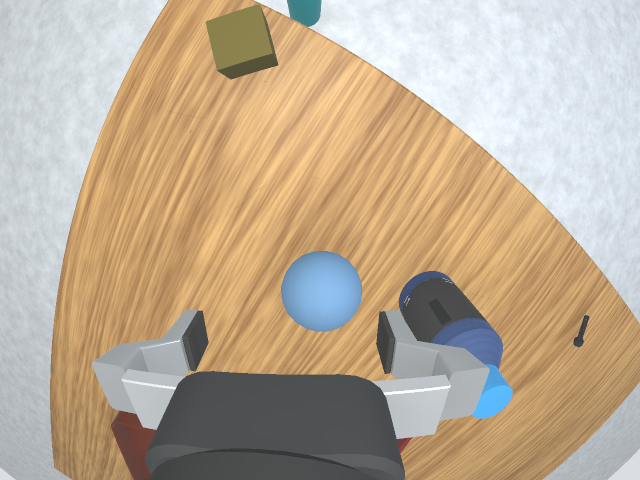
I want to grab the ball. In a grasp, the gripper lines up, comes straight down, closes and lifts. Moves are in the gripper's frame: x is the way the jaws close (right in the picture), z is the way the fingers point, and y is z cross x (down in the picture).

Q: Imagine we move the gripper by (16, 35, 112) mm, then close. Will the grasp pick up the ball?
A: Yes.

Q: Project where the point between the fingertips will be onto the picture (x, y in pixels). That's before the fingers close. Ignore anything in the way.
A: (322, 286)
